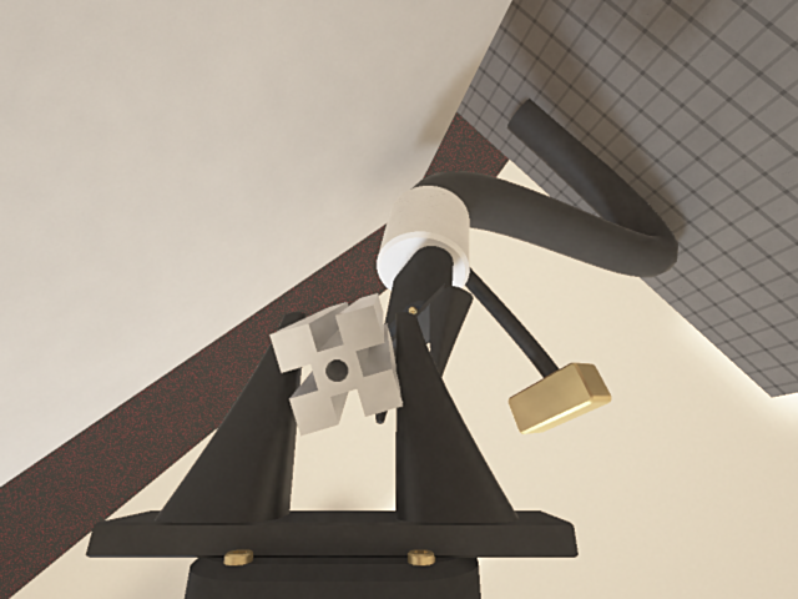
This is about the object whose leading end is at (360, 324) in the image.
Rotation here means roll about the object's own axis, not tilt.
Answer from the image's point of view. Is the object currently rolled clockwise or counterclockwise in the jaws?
Counterclockwise
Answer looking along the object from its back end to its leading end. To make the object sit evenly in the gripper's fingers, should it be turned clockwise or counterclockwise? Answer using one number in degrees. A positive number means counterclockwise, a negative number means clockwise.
-16
